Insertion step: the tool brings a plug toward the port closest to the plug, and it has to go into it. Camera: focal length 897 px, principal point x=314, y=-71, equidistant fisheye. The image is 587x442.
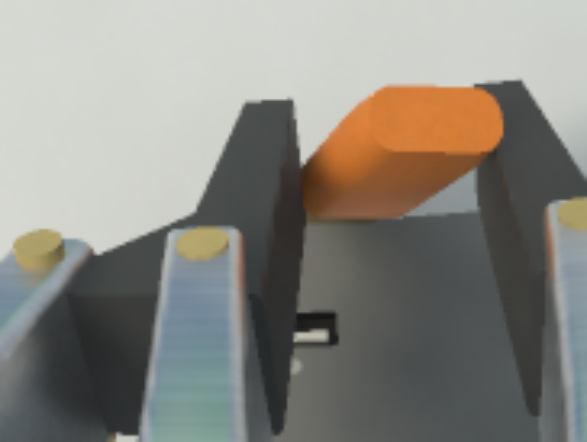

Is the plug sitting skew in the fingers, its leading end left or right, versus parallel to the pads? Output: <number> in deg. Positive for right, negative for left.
-20
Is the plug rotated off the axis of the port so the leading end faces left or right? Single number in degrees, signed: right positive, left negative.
-16
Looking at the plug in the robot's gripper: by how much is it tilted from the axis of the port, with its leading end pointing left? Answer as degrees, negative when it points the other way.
16
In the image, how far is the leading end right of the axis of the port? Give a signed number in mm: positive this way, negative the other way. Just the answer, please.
5.7
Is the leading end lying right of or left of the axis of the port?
right
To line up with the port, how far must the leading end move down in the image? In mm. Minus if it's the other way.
17.3
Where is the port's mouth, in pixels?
x=293, y=330
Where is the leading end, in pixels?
x=332, y=209
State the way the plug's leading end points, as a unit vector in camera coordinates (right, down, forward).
[-0.24, 0.50, 0.83]
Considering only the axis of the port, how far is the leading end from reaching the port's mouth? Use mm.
Hard to tell from nearly end-on: probably 0 to 14 mm. A side view would help.
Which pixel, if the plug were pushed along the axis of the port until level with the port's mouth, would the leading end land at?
x=332, y=214
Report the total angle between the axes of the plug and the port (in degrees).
16°
